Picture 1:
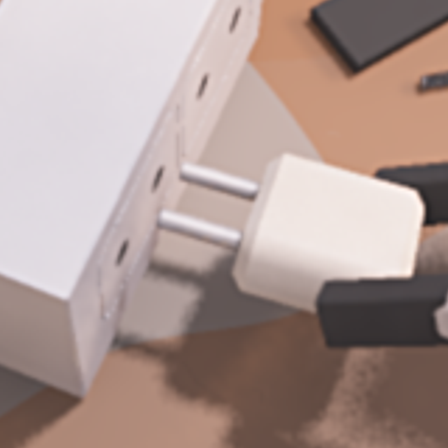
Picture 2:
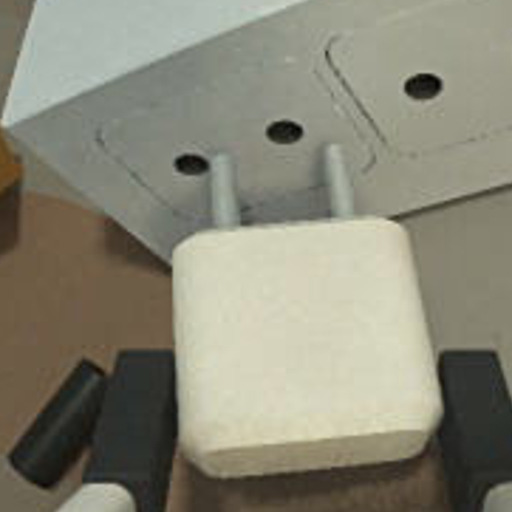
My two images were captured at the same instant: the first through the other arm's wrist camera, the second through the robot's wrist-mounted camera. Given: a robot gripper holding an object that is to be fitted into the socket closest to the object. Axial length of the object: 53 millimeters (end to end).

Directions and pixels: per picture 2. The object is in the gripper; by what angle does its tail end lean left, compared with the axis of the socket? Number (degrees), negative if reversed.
-6

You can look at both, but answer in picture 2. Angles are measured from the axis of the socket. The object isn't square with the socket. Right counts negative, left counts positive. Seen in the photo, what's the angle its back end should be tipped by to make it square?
6°

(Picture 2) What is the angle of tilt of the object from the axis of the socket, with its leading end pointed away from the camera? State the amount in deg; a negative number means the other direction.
+1

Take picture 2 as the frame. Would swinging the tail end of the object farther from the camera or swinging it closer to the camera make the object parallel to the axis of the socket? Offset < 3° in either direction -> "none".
none
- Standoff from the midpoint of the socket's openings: 3.7 mm
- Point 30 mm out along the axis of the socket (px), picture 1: (270, 265)
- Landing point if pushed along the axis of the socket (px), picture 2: (278, 138)
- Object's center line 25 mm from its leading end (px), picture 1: (281, 225)
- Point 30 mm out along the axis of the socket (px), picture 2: (229, 299)
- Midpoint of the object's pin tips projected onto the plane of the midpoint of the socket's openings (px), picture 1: (154, 187)
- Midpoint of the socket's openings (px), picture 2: (236, 149)
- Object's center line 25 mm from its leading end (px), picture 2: (293, 280)
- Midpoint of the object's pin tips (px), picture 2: (278, 154)
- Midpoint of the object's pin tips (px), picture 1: (170, 193)

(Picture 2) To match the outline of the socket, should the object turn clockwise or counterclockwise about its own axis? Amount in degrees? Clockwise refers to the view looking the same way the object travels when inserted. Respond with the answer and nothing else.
28° counterclockwise

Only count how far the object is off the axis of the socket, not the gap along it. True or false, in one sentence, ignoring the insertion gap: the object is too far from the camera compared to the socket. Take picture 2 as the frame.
False, it is not too far from the camera.

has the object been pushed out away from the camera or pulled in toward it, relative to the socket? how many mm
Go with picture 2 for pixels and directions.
pulled in toward the camera, 3.4 mm

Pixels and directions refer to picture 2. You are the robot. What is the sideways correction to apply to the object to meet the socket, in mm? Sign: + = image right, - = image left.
-7.1 mm

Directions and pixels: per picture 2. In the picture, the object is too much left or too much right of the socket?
Too much right
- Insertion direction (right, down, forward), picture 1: [-0.92, -0.37, 0.14]
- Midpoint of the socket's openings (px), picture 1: (140, 215)

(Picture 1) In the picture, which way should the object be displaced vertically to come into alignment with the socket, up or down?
Down

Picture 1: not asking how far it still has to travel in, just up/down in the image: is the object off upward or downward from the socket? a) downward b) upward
b

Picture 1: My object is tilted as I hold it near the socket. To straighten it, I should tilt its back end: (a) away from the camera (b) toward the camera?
b
